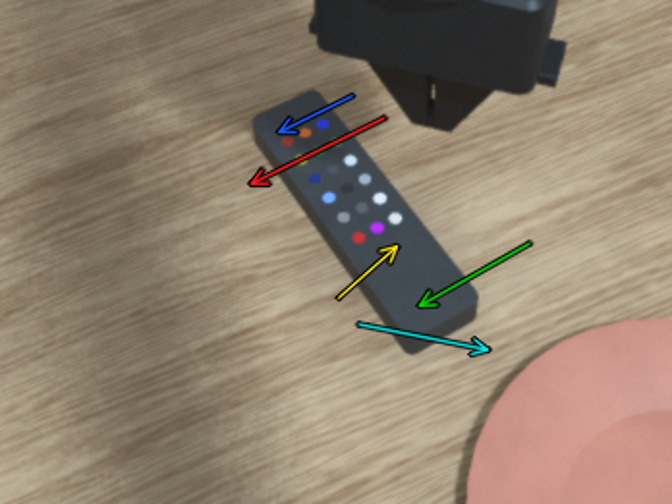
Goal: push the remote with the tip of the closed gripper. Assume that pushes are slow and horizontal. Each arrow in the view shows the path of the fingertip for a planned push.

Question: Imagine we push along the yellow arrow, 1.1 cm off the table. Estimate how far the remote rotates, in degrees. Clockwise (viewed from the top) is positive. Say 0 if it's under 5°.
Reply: -20
